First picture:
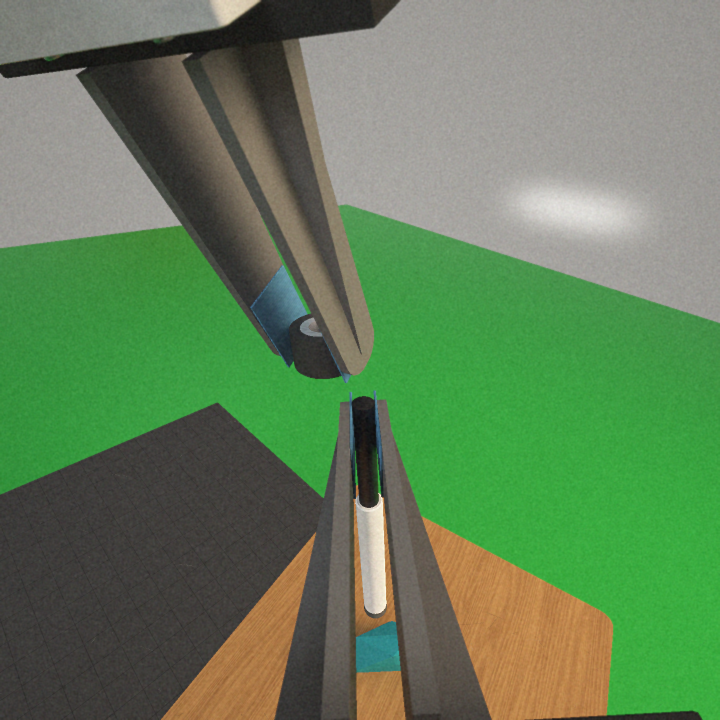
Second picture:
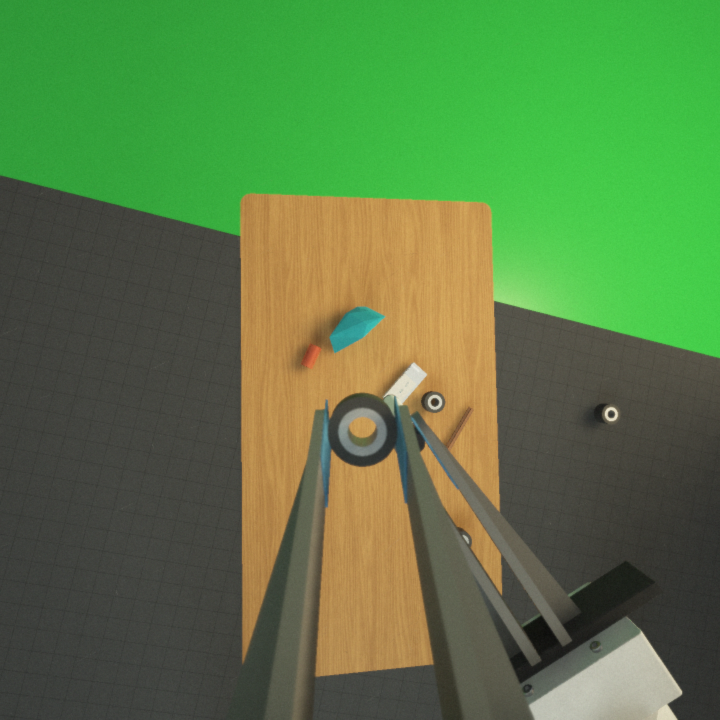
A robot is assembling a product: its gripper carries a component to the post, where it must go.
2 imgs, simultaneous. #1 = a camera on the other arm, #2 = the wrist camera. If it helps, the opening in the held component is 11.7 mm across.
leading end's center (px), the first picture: (326, 362)
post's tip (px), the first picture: (363, 403)
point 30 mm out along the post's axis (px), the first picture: (359, 335)
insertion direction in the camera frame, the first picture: [0.05, 0.85, 0.52]
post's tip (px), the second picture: (415, 443)
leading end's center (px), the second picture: (362, 424)
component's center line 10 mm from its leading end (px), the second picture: (362, 428)
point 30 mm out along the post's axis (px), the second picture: (425, 461)
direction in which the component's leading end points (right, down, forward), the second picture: [0.00, -0.03, 1.00]
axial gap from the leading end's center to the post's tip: 6.7 mm
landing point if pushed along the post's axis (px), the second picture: (362, 421)
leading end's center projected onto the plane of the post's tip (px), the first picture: (328, 375)
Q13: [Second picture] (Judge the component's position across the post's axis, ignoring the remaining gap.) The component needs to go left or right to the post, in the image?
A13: Right
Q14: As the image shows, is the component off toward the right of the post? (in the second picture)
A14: No
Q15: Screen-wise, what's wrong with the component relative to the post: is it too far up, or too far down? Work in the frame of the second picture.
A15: It's too far up on the screen.
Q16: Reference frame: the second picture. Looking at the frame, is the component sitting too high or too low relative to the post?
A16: Too high
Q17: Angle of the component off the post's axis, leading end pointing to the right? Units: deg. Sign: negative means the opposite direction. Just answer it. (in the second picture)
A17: 0
